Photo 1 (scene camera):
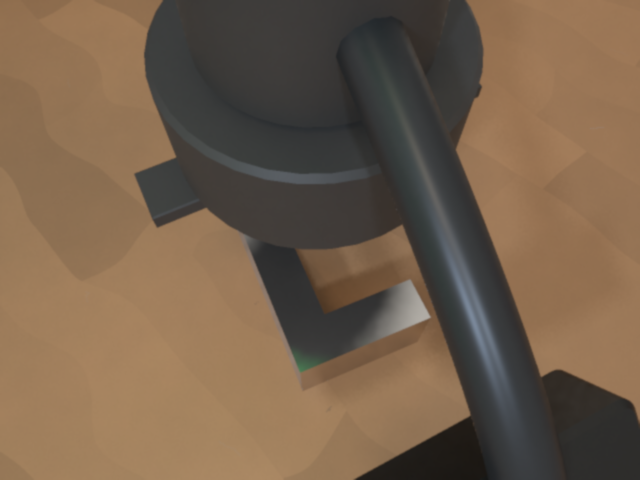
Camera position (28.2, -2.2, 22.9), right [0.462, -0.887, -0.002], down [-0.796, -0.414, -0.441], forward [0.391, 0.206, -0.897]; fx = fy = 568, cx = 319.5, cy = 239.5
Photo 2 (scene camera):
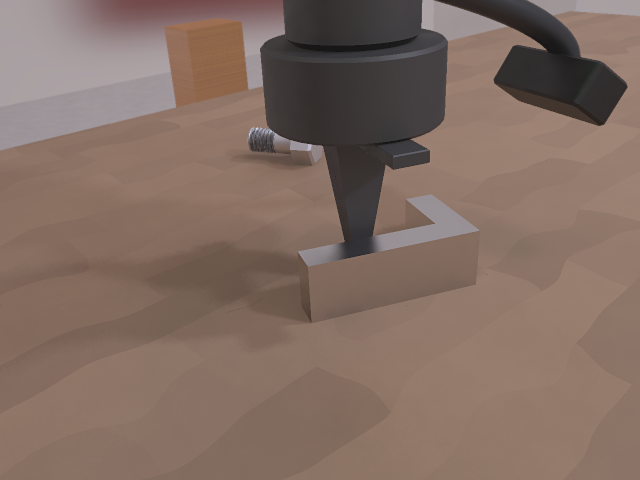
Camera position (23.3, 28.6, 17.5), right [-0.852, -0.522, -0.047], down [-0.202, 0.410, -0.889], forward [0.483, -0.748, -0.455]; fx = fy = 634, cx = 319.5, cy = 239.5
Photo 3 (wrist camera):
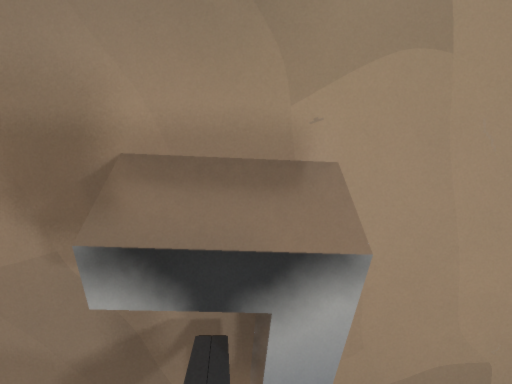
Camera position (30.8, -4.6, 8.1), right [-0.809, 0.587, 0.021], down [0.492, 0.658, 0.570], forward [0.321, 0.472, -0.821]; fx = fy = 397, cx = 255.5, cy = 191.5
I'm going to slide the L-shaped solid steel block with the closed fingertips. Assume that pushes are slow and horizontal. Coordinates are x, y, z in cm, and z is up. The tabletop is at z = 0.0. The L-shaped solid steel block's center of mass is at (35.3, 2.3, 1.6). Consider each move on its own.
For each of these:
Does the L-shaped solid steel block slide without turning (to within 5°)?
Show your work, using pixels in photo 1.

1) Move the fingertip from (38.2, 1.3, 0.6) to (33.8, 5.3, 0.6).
Center of mass: (303, 286)
Path: (355, 248) to (223, 293)
Looking along the push, its line passes 1.2 cm right of the center of mass.
Pushing on the right turns it counterclockwise.
Answer: No.

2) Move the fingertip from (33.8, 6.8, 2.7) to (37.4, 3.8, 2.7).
Center of mass: (303, 286)
Path: (183, 257) to (294, 216)
Looking along the push, its line passes 2.6 cm left of the center of mass.
Pushing on the left turns it clockwise.
Answer: No.

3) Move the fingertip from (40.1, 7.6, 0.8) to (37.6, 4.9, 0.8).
Center of mass: (303, 286)
Path: (253, 157) to (277, 223)
The line of the push goes through the center of mass.
That leaves almost no lever to turn it.
Answer: Yes.

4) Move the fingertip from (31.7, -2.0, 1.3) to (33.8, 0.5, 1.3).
Center of mass: (303, 286)
Path: (361, 421) to (325, 339)
The line of the push goes through the center of mass.
That leaves almost no lever to turn it.
Answer: Yes.

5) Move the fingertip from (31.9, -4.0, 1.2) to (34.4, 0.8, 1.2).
Center of mass: (303, 286)
Path: (413, 442) to (326, 325)
Looking along the push, its line passes 0.1 cm left of the center of mass.
That leaves almost no lever to turn it.
Answer: Yes.

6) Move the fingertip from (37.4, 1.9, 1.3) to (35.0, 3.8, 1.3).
Center of mass: (303, 286)
Path: (335, 251) to (267, 277)
Looking along the push, its line passes 1.0 cm right of the center of mass.
Pushing on the right turns it counterclockwise.
Answer: No.
